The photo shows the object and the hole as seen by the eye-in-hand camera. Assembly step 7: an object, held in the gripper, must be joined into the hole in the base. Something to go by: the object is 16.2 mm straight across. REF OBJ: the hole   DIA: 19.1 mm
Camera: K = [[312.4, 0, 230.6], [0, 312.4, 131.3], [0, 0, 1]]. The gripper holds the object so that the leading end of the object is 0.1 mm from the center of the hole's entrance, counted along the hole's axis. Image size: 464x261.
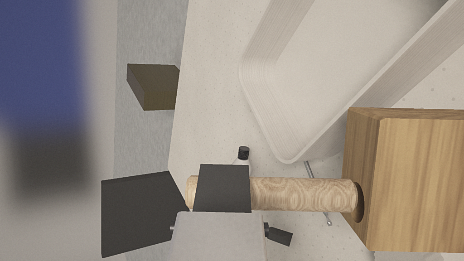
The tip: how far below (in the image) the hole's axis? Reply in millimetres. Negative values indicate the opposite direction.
-3.0

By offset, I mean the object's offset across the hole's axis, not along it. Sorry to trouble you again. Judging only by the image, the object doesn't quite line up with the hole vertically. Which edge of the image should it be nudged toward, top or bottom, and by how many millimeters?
Bottom, 3.0 mm

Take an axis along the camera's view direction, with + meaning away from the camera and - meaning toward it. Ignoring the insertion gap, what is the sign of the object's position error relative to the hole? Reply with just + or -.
+

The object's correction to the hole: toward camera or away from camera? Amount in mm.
Toward camera, 3.4 mm.
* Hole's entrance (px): (356, 202)
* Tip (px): (352, 195)
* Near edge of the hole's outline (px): (364, 202)
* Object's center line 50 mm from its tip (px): (250, 193)
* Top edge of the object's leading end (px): (351, 182)
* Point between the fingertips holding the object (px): (224, 185)
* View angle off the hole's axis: 68°
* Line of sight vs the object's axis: 69°
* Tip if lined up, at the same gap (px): (355, 202)
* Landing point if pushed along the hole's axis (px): (352, 195)
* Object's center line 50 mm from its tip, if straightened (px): (250, 193)
